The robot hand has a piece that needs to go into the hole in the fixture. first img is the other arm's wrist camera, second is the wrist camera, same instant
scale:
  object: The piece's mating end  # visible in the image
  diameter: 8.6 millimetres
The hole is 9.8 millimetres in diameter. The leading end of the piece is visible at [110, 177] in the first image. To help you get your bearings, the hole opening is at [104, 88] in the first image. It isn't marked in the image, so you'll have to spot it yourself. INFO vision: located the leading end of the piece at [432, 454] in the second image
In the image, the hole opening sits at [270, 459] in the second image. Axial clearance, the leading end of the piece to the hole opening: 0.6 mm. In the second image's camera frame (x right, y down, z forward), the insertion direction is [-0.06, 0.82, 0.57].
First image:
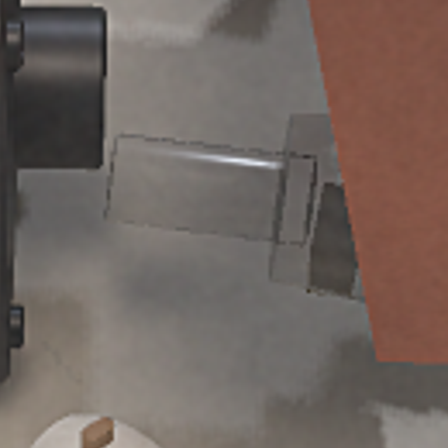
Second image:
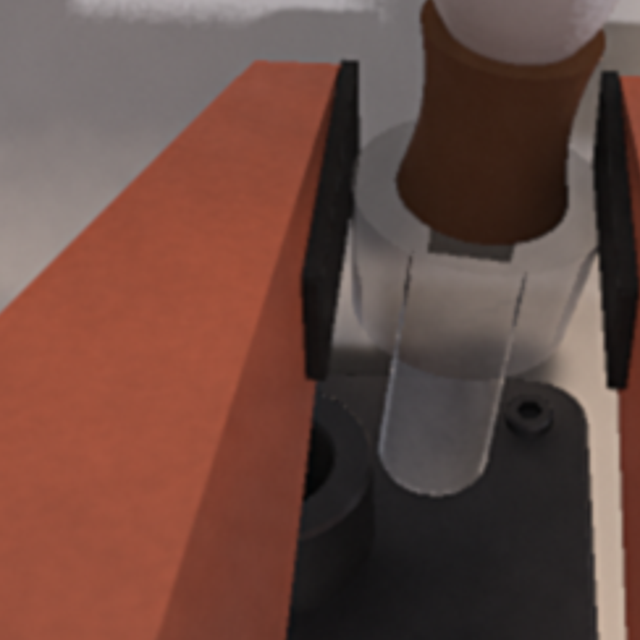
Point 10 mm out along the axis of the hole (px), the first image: [202, 90]
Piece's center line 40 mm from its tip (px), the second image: [512, 32]
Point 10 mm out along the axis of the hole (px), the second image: [263, 370]
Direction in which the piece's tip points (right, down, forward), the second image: [-0.18, 0.83, 0.53]
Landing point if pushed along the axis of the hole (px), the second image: [432, 459]
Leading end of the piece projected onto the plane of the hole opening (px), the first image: [104, 177]
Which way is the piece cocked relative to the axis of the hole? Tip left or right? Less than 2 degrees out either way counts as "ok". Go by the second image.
Left
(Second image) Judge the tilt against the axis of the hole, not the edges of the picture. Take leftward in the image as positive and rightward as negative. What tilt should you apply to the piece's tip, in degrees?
-6.7°
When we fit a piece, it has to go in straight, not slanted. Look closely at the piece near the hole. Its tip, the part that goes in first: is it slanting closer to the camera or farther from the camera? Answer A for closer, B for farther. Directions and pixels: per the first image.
B
